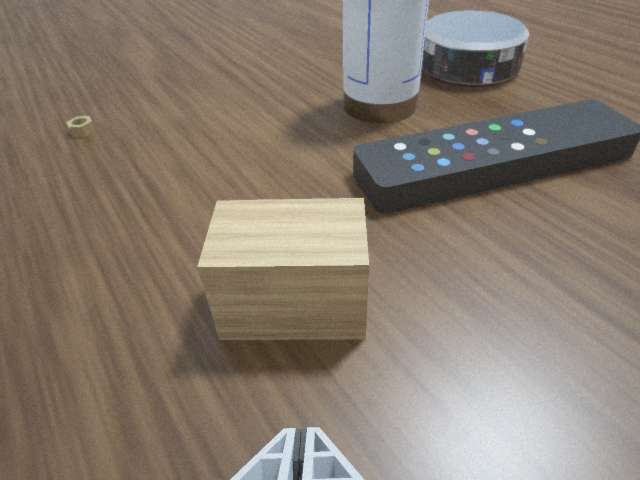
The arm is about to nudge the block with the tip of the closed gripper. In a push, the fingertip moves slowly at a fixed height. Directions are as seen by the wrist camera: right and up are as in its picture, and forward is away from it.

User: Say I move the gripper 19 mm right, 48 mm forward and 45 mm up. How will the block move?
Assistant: It slides, and turns counterclockwise by about 20° (seen from above).
